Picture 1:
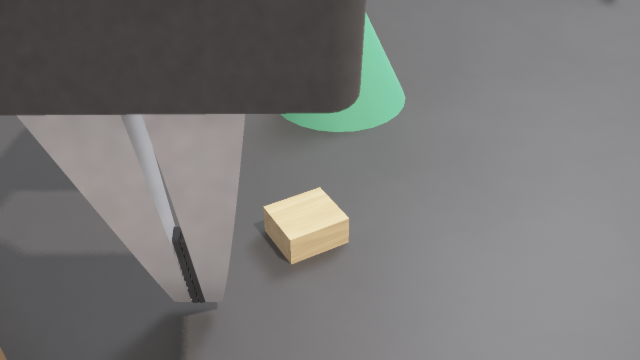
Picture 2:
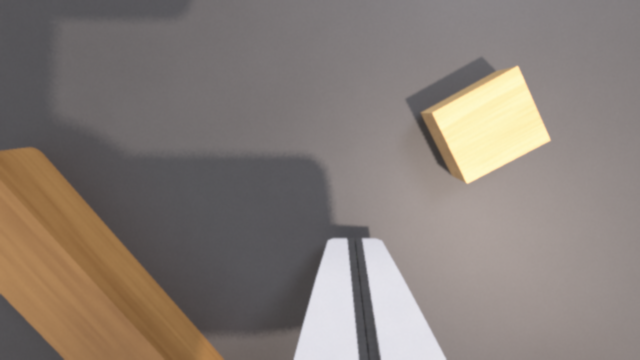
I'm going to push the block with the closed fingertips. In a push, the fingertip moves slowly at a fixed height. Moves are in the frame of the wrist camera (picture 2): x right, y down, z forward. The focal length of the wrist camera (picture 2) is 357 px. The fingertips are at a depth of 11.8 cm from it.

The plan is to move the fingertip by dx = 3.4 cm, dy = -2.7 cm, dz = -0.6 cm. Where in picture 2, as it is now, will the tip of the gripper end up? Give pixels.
[464, 160]

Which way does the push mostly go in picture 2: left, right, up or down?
right

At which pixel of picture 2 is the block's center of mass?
[482, 125]

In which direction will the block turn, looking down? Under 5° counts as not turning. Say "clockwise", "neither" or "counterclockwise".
counterclockwise

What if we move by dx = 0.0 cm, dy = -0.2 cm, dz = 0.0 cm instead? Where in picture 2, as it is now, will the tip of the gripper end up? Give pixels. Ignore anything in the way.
[354, 238]

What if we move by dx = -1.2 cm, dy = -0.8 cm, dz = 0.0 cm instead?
[319, 219]
